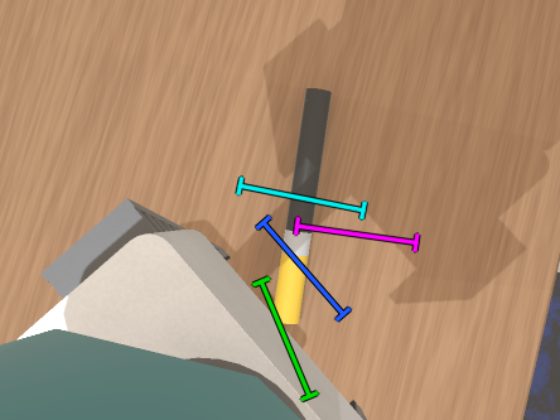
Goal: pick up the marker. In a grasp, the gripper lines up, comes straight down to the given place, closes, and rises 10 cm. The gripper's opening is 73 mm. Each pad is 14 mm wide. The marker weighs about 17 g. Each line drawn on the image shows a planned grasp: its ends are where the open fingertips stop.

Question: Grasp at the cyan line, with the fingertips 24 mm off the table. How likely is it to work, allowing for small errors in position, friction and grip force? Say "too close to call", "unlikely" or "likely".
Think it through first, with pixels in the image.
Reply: Open fingertips: (240, 185) and (363, 210)
Way in: clear.
Between the pads: nothing. They close 8 mm short of it.
Answer: unlikely
